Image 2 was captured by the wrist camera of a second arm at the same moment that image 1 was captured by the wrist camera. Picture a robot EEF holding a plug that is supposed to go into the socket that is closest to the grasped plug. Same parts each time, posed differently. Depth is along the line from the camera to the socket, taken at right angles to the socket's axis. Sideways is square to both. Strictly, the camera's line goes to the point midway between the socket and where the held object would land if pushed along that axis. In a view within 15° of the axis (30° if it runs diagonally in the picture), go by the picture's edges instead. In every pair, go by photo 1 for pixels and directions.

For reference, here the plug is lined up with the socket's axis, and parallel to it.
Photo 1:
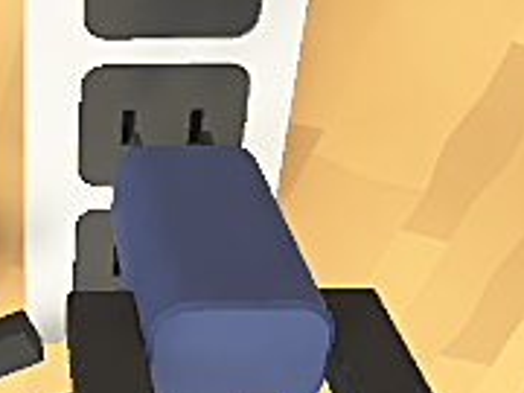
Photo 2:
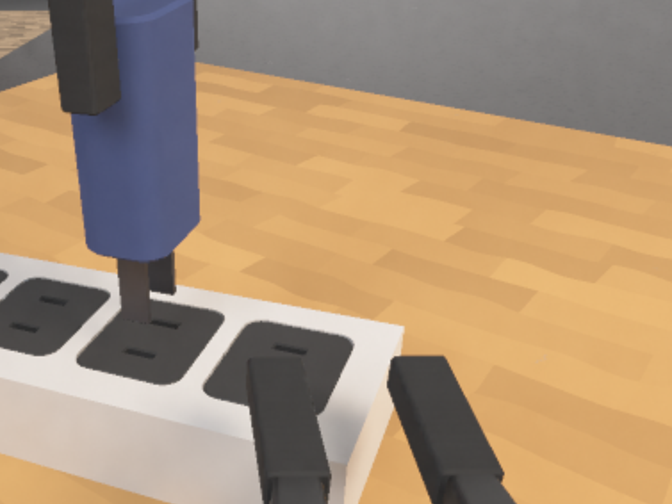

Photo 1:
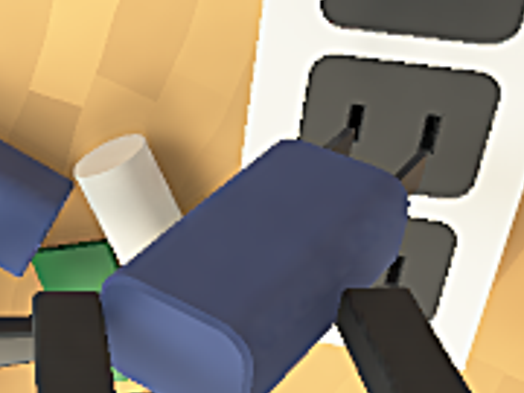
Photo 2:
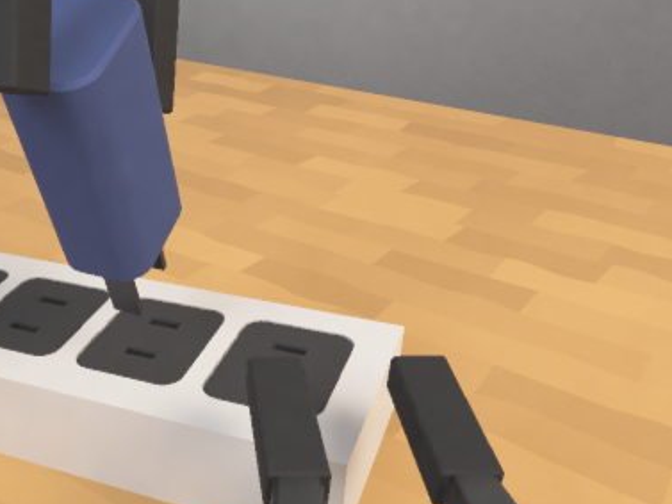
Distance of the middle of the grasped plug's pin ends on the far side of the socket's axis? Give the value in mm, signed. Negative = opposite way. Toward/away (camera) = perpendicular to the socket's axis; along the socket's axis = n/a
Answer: -1.4
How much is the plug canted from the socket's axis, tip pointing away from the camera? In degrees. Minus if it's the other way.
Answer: -1

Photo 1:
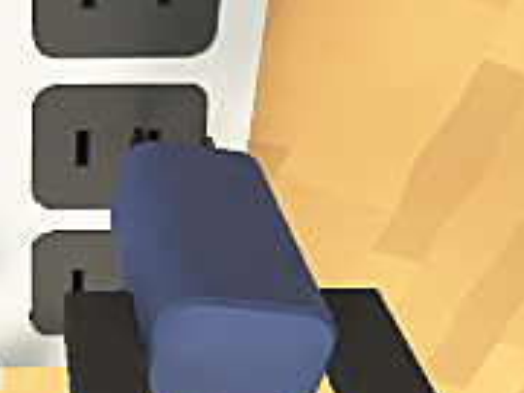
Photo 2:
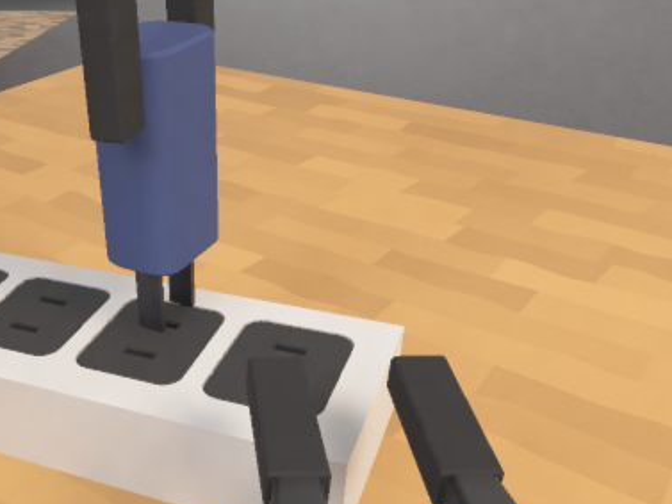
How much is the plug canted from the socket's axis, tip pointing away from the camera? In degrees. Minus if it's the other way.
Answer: 0
